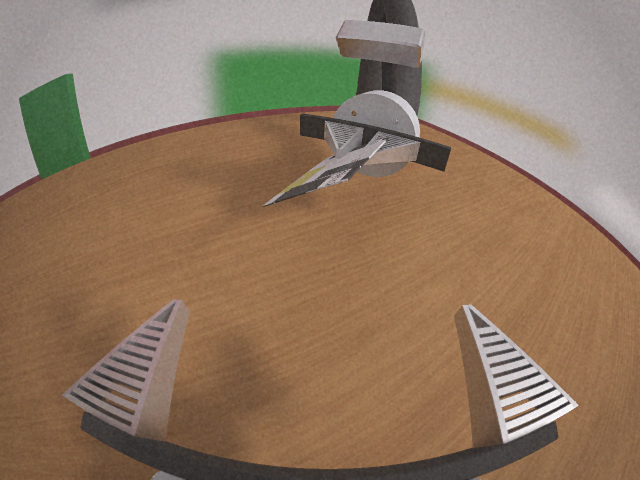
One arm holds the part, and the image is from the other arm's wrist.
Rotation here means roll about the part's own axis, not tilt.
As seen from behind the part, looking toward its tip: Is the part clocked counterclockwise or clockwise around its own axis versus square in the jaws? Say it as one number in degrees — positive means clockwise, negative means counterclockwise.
31.5

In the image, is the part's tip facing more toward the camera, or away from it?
toward
